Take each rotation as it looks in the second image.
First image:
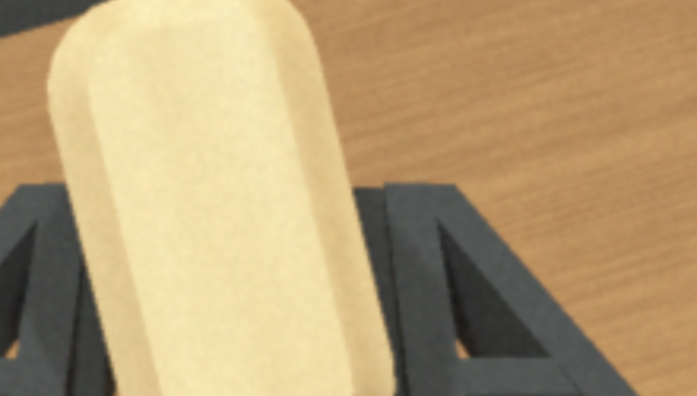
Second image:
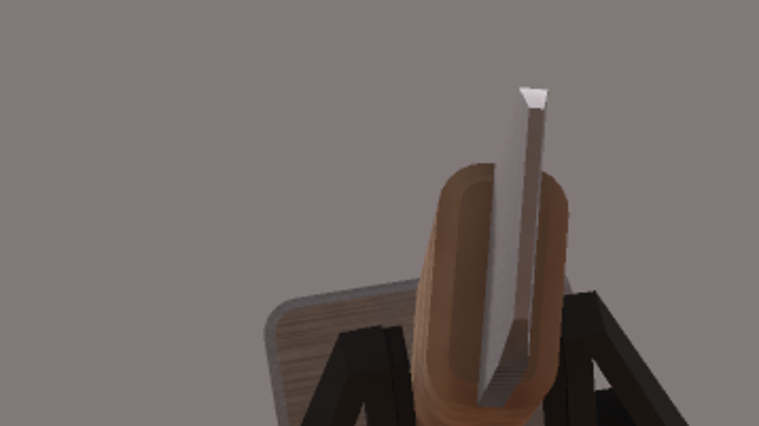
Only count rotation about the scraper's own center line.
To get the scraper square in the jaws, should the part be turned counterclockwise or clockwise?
counterclockwise
